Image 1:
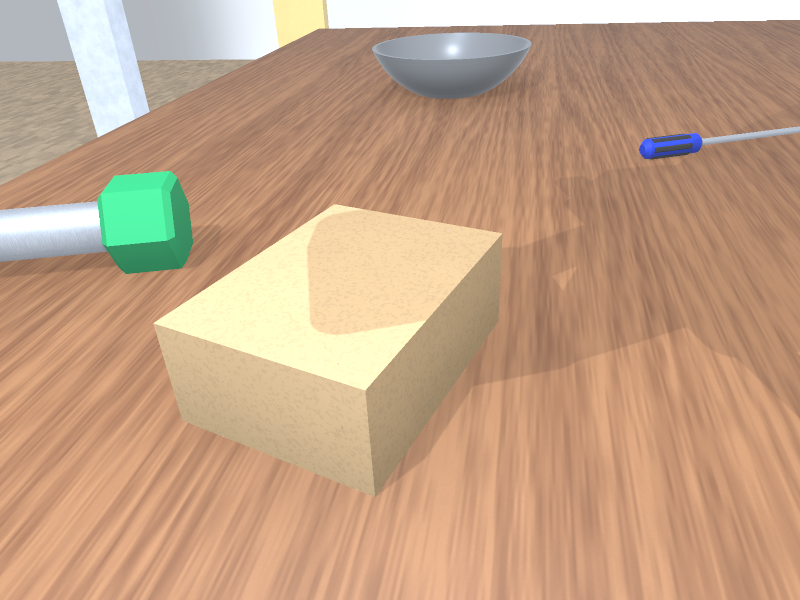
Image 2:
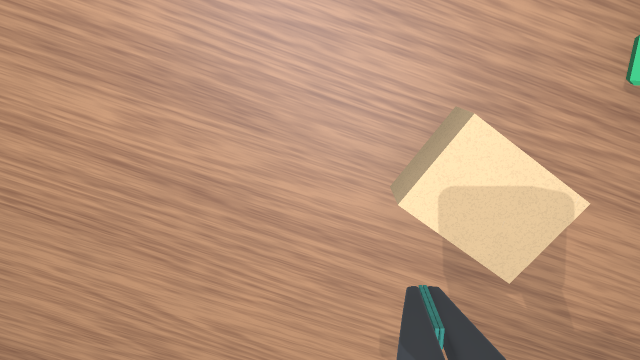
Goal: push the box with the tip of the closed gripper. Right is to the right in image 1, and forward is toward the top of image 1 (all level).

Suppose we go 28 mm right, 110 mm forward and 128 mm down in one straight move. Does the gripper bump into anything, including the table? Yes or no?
No
